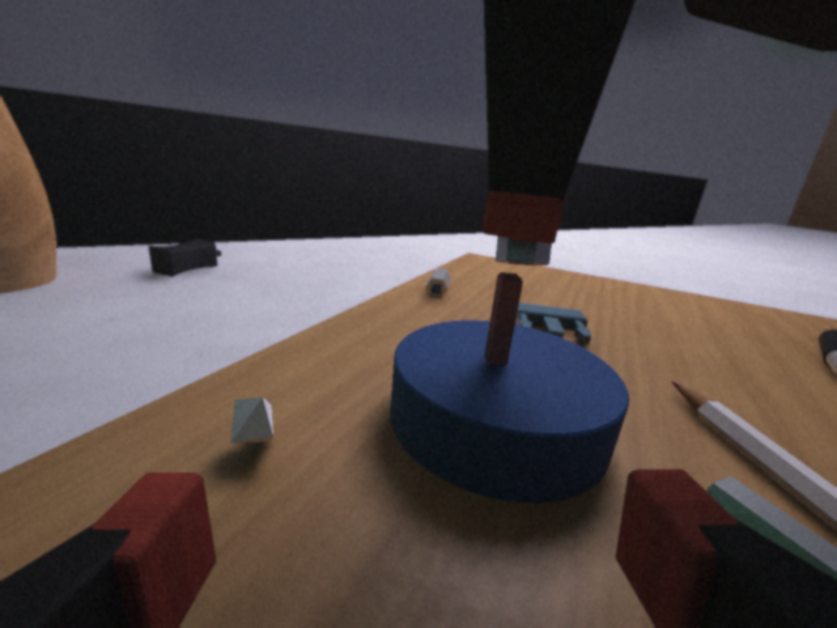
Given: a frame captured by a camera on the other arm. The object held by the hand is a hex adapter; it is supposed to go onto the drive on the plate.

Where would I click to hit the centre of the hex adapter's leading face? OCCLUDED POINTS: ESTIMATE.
(521, 263)

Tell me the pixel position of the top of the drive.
(510, 274)

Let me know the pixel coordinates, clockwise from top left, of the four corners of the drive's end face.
(499, 271), (516, 272), (522, 277), (504, 276)

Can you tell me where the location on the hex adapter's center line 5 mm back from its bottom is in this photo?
(523, 245)

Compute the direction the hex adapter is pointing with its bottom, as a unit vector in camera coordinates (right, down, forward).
[-0.09, 0.99, 0.07]

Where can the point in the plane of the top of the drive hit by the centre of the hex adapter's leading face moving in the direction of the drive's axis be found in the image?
(518, 279)

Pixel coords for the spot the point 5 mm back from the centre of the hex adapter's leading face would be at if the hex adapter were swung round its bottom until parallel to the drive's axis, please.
(525, 245)

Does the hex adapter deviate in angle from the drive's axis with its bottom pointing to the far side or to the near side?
near side

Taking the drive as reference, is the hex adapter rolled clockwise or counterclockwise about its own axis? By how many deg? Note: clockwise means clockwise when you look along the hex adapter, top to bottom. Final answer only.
23.2 degrees clockwise

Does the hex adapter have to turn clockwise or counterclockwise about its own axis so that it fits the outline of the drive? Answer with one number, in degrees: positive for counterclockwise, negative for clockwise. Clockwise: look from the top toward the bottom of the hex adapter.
+23.2

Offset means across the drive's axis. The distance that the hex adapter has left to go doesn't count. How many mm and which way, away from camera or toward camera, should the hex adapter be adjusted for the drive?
4.9 mm away from the camera.

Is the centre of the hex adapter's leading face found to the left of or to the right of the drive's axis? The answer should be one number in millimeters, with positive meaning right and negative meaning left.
+2.5

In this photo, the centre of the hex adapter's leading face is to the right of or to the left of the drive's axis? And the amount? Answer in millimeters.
2.5 mm right

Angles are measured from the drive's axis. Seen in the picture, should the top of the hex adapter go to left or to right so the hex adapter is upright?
right
